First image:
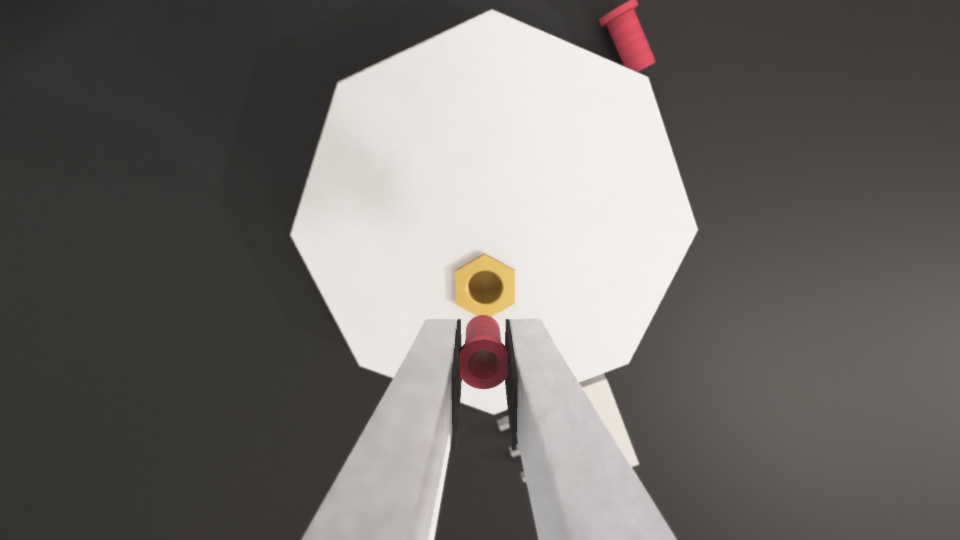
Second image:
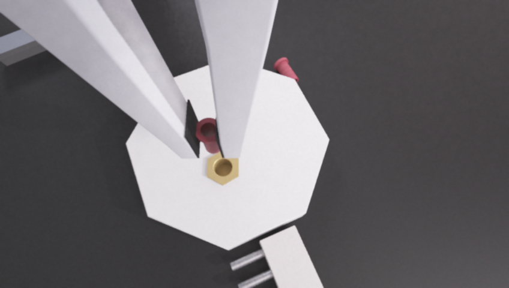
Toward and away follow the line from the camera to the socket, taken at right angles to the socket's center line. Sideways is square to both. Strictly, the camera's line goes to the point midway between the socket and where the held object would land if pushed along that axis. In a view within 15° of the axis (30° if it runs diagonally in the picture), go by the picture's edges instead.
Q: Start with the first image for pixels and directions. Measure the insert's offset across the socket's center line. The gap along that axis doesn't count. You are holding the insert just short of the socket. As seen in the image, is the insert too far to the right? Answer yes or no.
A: No
